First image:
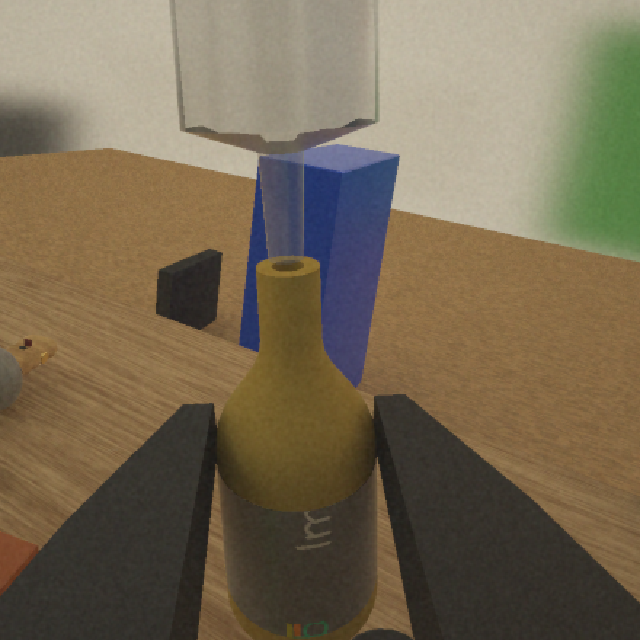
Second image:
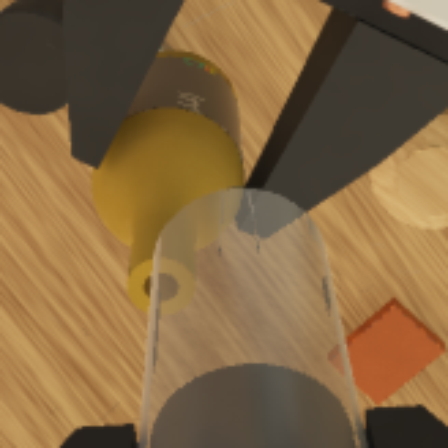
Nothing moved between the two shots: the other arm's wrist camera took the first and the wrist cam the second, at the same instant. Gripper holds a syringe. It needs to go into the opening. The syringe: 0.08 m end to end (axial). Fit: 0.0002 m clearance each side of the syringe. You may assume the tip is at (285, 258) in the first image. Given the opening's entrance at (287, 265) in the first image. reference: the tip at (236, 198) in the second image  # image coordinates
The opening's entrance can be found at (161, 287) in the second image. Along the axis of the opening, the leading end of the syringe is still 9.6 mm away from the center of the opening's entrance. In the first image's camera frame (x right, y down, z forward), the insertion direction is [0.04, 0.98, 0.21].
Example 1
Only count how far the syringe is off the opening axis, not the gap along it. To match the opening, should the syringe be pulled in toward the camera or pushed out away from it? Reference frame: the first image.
Pushed out
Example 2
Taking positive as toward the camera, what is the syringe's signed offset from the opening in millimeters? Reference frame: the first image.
+25.0 mm
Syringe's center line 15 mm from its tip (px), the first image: (280, 131)
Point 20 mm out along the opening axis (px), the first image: (282, 149)
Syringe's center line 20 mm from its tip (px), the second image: (241, 283)
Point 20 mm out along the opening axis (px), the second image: (155, 374)
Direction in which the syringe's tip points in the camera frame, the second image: [-0.03, -0.38, 0.93]
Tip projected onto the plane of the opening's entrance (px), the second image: (233, 165)
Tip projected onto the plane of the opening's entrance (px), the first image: (289, 333)
